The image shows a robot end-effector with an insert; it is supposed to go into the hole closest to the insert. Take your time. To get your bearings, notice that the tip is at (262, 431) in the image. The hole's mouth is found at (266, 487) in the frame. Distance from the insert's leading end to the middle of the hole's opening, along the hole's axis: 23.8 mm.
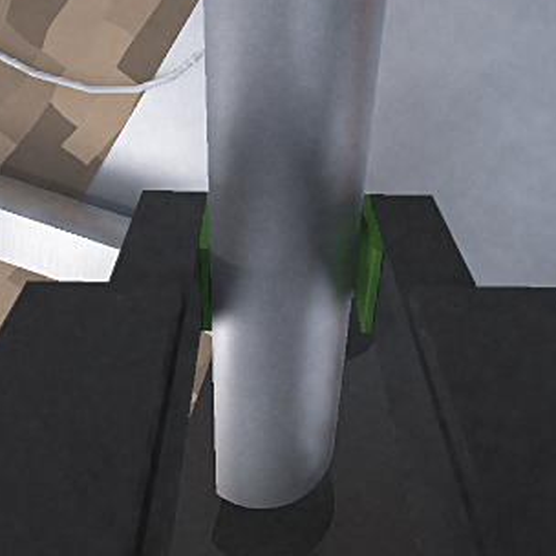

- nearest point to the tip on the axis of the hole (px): (268, 433)
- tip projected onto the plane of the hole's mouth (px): (260, 484)
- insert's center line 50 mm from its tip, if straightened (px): (266, 290)
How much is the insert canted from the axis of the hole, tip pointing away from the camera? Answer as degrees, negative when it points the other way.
0
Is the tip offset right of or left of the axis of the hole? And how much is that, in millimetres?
left, 1.7 mm
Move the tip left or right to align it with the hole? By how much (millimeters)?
right, 1.7 mm
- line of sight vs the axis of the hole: 30°
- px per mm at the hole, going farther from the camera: 3.6
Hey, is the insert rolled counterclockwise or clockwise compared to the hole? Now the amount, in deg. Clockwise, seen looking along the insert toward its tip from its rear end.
counterclockwise, 12°
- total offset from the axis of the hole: 1.8 mm
